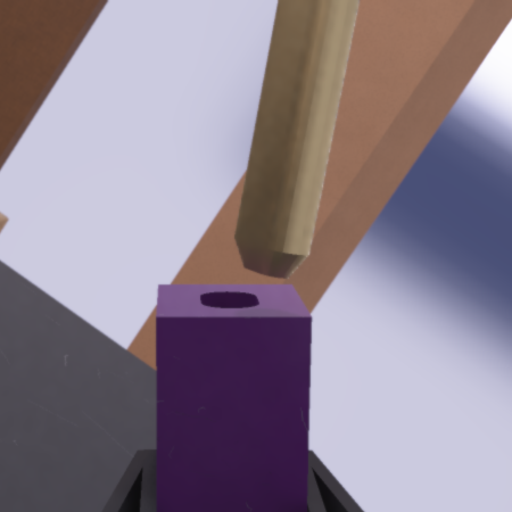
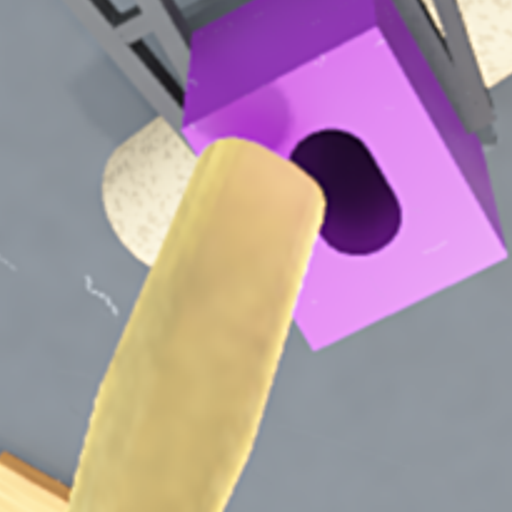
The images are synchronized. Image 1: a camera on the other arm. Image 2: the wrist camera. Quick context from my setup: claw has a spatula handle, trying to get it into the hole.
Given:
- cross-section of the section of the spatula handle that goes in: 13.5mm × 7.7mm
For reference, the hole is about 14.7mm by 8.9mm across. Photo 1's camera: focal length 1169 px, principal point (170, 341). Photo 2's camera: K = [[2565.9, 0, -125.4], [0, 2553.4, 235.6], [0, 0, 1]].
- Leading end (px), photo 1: (266, 272)
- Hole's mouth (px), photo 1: (229, 299)
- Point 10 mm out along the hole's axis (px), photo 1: (229, 234)
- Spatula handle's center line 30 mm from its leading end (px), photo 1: (305, 65)
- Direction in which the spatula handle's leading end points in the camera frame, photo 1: [-0.17, 0.97, 0.20]
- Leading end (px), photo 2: (265, 172)
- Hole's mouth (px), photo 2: (344, 192)
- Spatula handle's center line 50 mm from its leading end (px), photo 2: (175, 417)
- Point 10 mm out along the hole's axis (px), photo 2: (347, 226)
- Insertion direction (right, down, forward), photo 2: [0.15, -0.35, 0.93]
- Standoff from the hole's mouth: 5.4 mm
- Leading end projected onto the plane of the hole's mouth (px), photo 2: (265, 154)
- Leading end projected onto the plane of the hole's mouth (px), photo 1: (265, 308)
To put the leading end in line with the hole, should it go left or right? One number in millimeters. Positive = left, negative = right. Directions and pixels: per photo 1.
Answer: 5.5
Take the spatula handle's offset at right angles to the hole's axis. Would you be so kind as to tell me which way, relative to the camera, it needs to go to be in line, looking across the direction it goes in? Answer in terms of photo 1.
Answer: Away from the camera
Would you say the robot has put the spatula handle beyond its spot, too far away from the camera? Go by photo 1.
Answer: No
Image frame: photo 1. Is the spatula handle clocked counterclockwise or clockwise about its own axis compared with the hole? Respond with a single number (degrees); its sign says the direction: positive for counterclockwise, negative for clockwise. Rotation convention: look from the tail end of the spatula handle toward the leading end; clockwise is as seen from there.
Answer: 31
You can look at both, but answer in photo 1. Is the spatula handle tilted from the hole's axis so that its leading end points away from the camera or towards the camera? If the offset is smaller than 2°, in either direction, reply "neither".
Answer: neither
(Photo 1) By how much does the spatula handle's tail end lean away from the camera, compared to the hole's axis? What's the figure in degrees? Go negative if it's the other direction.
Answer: 1
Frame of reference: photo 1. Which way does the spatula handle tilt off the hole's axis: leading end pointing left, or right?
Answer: Left
